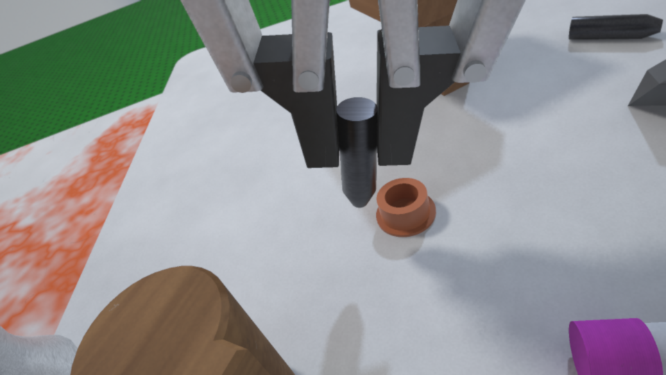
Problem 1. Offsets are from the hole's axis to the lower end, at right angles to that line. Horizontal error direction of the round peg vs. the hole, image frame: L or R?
L
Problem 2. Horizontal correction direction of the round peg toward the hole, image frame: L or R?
R
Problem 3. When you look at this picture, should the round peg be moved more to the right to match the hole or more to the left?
right
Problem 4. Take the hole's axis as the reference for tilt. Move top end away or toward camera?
away
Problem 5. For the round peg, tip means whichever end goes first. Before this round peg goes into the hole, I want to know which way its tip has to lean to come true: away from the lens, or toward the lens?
Toward the lens
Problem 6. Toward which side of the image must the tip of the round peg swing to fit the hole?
Right
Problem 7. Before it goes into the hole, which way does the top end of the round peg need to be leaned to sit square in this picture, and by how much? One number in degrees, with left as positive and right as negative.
11.7°
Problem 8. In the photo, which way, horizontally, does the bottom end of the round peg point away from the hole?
Left
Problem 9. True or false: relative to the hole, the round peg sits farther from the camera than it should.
False
